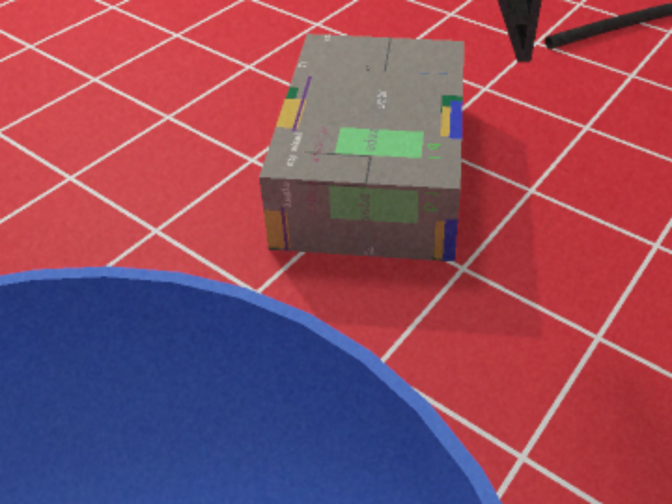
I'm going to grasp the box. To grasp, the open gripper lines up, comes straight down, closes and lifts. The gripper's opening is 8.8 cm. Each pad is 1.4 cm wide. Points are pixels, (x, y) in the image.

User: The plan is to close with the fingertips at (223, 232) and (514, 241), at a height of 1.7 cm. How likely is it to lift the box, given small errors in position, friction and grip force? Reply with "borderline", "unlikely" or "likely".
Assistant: borderline
